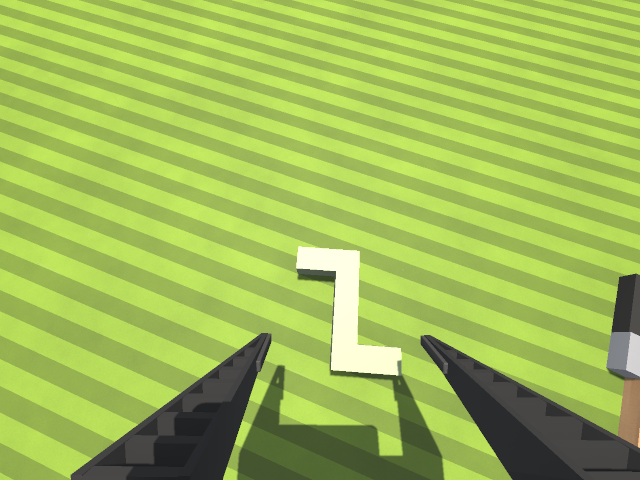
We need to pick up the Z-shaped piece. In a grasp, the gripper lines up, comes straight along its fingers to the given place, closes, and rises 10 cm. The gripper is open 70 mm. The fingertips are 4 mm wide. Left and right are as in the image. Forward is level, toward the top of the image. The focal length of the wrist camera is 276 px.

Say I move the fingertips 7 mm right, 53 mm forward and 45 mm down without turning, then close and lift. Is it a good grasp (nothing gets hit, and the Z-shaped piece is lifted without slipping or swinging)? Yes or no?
No

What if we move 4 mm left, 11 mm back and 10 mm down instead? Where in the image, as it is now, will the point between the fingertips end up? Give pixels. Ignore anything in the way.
[336, 361]

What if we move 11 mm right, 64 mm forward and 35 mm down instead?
[354, 236]

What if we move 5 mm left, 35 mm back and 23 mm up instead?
[340, 445]

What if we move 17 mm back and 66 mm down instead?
[337, 364]

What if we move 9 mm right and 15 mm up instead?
[371, 338]

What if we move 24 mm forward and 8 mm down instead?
[343, 289]

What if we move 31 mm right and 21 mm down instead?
[399, 338]
